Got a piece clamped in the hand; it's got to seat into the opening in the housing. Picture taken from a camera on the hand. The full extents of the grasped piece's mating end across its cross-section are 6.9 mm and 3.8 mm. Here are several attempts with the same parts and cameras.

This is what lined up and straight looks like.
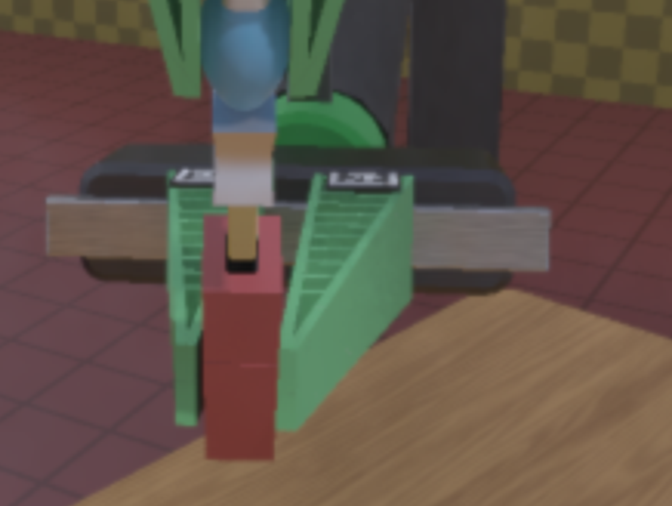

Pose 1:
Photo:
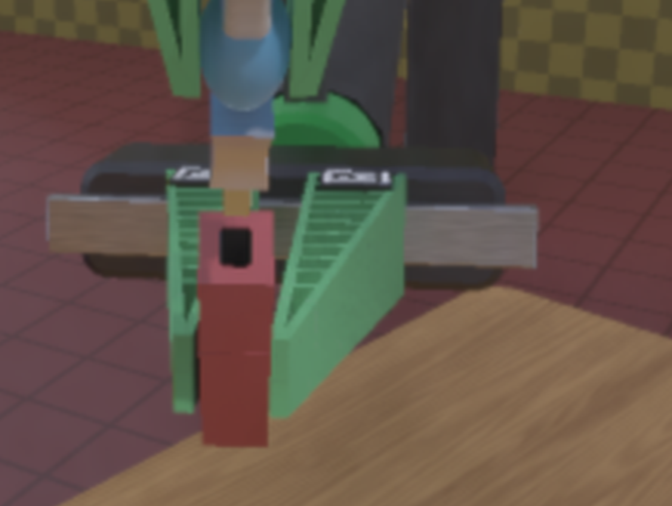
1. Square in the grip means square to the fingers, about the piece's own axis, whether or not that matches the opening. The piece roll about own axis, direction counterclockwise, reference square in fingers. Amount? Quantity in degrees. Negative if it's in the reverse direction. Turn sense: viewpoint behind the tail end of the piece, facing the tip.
0
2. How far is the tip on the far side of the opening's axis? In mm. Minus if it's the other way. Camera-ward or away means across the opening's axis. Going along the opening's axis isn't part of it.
1.3
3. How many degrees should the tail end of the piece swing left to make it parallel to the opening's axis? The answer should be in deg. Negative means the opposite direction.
1
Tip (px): [236, 196]
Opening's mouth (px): [235, 246]
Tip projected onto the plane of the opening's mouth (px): [236, 240]
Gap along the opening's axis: 9.4 mm

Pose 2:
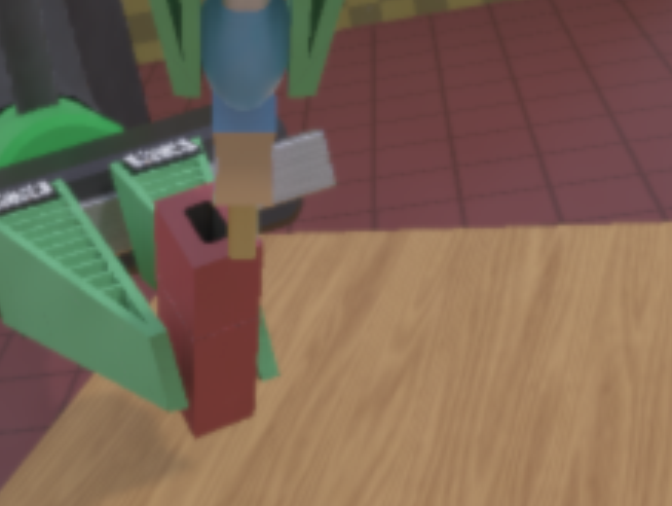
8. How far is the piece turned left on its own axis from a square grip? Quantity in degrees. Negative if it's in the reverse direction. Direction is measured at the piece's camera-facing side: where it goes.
0
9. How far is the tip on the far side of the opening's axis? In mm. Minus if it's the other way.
-5.8
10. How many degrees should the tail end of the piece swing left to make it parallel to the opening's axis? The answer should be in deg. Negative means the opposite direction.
-1
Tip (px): [241, 240]
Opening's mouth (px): [207, 221]
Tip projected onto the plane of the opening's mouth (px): [241, 254]
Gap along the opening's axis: 2.8 mm
